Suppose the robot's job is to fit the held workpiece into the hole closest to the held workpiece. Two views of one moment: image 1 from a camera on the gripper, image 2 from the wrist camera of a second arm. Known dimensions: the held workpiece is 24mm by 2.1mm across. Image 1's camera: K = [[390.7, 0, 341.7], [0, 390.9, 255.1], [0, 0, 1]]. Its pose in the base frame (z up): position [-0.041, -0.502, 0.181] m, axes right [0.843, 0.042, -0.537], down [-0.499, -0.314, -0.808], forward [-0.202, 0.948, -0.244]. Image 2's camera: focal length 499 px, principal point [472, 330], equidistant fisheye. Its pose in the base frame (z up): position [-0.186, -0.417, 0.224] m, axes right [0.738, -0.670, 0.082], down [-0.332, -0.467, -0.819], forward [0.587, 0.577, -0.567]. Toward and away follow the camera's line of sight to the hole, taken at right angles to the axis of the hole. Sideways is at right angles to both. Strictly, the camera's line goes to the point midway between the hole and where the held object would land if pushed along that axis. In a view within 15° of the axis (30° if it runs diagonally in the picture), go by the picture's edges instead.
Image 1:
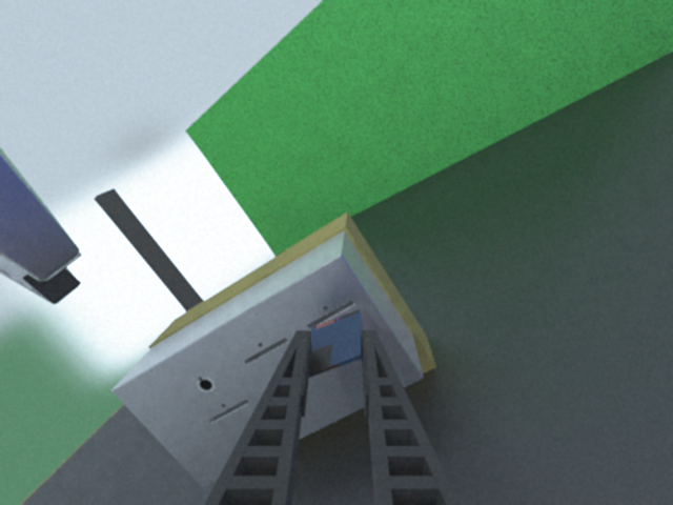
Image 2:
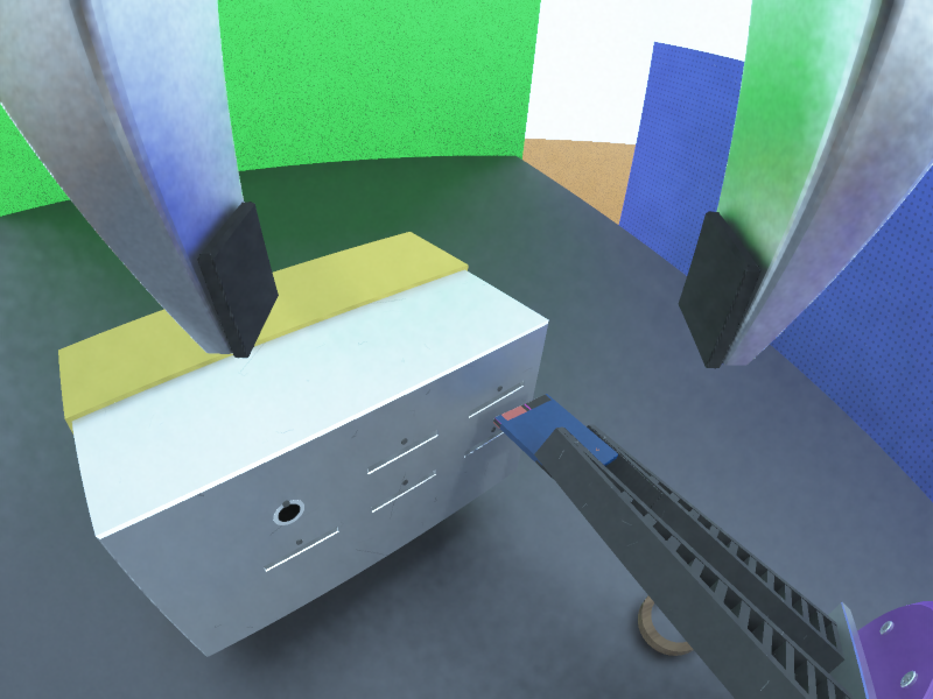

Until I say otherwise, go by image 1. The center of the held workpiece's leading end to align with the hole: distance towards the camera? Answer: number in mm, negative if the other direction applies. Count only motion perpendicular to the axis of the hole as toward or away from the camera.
-1.7
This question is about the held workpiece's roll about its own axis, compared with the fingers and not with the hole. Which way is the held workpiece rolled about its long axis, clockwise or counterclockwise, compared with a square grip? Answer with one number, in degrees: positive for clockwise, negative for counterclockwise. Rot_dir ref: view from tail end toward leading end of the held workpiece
-26
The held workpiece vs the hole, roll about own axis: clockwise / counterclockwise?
Clockwise
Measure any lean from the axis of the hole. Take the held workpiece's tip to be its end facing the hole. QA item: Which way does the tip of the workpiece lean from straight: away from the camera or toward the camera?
The tip leans 4° toward the camera.
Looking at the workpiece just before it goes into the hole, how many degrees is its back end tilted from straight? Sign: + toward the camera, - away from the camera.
-4°
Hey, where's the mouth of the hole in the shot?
[330, 315]
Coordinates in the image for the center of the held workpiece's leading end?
[336, 319]
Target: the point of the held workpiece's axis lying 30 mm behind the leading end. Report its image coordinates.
[332, 363]
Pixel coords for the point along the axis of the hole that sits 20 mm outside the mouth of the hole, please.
[326, 337]
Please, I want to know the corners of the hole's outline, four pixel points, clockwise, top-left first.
[306, 325], [351, 300], [354, 304], [309, 329]
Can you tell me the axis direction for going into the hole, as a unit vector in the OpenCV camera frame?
[0.04, -0.31, 0.95]
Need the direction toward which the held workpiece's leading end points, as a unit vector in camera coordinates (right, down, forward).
[0.04, -0.39, 0.92]
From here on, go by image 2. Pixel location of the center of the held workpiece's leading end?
[520, 407]
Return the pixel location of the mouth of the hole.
[497, 398]
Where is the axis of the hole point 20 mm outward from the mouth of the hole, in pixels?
[544, 433]
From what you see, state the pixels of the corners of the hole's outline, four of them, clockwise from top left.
[469, 411], [524, 380], [523, 385], [469, 417]
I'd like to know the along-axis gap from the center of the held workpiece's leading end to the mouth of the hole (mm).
7.0 mm
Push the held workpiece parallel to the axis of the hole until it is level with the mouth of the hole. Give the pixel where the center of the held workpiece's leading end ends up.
[505, 395]
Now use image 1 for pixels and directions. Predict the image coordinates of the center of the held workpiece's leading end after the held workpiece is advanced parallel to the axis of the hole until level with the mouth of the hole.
[337, 312]
